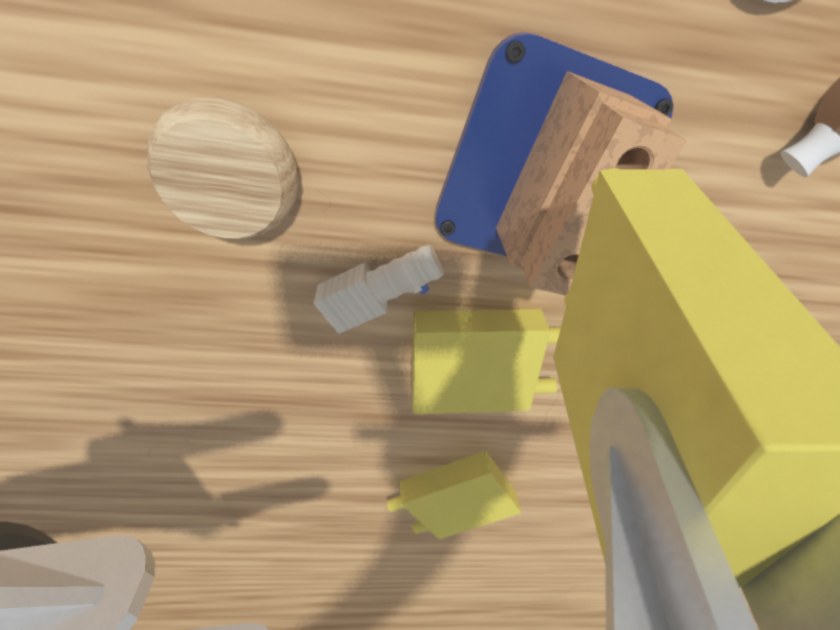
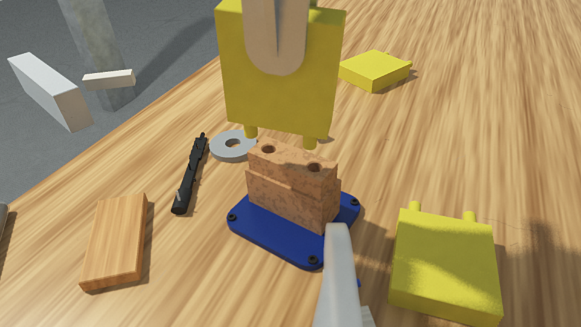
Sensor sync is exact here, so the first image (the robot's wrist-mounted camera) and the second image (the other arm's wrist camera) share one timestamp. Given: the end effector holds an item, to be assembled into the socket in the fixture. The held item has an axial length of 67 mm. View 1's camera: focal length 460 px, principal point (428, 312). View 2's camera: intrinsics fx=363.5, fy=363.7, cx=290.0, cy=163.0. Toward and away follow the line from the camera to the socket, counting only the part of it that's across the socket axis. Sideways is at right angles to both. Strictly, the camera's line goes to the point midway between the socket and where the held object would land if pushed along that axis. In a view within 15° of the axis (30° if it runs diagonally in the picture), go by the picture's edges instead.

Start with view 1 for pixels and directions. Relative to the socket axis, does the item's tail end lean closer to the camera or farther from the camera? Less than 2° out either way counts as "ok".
ok

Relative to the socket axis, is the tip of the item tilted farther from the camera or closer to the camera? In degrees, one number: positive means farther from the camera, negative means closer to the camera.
0

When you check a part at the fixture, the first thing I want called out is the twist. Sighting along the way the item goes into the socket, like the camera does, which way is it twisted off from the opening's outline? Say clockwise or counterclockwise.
counterclockwise

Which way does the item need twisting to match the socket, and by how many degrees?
Clockwise, 19°

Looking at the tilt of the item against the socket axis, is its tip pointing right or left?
right

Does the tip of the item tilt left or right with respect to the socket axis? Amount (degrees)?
7° right

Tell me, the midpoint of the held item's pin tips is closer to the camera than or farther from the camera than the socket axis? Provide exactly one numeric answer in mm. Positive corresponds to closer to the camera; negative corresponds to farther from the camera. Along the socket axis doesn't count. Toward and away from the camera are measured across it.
8

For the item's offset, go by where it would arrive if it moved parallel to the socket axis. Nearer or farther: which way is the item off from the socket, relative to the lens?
Nearer
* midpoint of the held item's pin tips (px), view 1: (591, 245)
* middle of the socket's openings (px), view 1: (601, 220)
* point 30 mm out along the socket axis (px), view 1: (653, 285)
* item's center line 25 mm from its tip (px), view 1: (624, 320)
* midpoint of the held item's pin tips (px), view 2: (279, 140)
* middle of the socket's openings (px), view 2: (291, 157)
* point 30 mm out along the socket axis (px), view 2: (289, 110)
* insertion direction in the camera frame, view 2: [0.03, 0.77, 0.64]
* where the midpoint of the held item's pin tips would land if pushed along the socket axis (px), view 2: (281, 167)
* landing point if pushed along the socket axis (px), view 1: (568, 212)

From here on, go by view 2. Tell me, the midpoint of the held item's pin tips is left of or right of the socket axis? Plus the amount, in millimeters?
6 mm left
